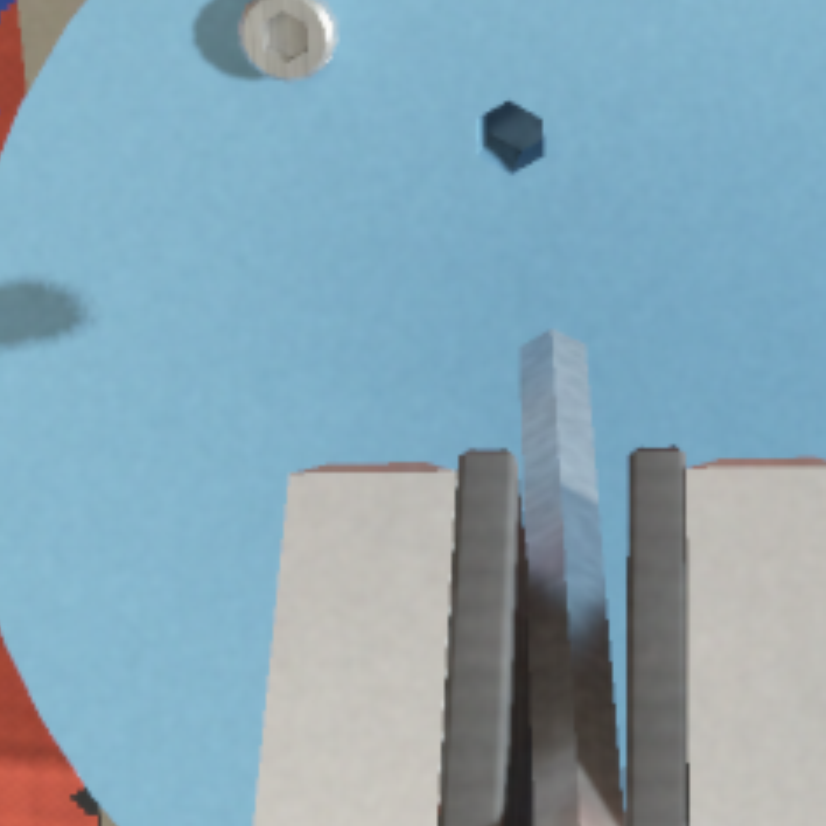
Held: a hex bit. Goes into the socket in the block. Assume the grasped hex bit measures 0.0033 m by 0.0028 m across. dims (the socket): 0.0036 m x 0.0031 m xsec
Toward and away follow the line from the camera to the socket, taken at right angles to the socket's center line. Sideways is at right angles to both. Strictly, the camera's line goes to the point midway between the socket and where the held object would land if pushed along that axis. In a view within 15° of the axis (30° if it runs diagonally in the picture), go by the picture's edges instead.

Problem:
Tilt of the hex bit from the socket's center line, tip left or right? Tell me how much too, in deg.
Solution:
Left, 10°
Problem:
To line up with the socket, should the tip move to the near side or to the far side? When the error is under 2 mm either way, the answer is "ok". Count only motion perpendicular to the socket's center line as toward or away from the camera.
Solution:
Near side
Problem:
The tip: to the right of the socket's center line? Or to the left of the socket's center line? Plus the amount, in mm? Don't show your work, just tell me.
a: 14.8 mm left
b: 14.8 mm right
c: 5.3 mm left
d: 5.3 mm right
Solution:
d
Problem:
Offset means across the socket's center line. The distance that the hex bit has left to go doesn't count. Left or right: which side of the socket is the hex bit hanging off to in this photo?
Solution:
right
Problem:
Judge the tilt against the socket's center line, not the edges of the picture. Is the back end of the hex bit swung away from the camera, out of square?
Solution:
Yes
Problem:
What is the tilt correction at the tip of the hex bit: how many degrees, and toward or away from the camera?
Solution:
3° away from the camera
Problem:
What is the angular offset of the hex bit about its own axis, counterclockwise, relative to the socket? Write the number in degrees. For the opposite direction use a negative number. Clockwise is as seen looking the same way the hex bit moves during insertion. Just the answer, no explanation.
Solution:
0
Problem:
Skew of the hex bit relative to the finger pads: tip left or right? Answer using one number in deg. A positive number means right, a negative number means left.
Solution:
-4
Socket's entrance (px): (510,137)
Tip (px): (552,360)
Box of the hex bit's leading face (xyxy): [518, 328, 586, 392]
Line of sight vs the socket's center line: 18°
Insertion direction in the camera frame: [0.05, -0.34, 0.94]
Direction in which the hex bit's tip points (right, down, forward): [-0.09, -0.44, 0.89]
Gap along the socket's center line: 12.9 mm
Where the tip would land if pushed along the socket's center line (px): (583,263)
